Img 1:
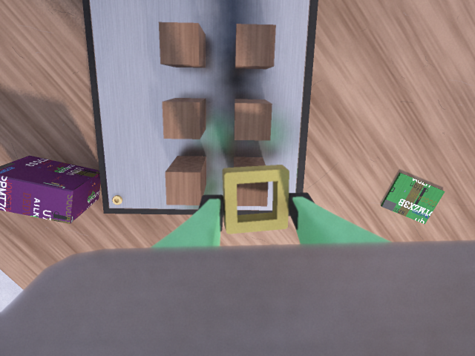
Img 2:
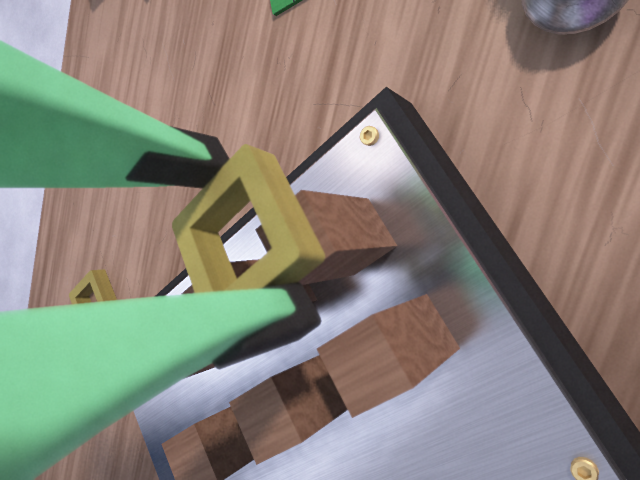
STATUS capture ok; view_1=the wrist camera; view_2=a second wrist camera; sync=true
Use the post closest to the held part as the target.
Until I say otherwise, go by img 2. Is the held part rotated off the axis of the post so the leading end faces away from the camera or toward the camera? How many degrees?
toward, 4°
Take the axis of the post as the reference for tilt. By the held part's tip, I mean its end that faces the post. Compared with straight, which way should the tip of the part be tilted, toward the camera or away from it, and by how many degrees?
Away from the camera, 4°
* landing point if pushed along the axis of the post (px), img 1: [252, 187]
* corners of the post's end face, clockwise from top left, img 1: [233, 173], [268, 173], [267, 206], [233, 205]
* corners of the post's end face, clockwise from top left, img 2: [255, 229], [301, 189], [335, 250], [285, 288]
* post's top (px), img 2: [293, 239]
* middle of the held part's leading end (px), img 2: [255, 241]
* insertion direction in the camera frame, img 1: [-0.01, -0.28, 0.96]
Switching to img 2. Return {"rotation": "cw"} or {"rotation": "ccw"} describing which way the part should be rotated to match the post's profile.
{"rotation": "cw"}
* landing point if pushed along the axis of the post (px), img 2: [288, 240]
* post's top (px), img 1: [250, 190]
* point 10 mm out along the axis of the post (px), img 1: [251, 197]
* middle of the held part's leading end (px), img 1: [253, 195]
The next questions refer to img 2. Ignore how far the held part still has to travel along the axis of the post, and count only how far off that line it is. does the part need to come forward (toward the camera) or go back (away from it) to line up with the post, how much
forward, 1.3 mm
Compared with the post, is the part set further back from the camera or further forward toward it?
Further back
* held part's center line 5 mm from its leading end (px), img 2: [237, 238]
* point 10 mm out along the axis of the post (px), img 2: [263, 240]
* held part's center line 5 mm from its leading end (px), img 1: [256, 199]
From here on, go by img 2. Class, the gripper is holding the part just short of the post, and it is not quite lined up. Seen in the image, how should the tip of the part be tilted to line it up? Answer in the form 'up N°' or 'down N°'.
up 7°
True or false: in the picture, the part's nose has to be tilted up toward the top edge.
True
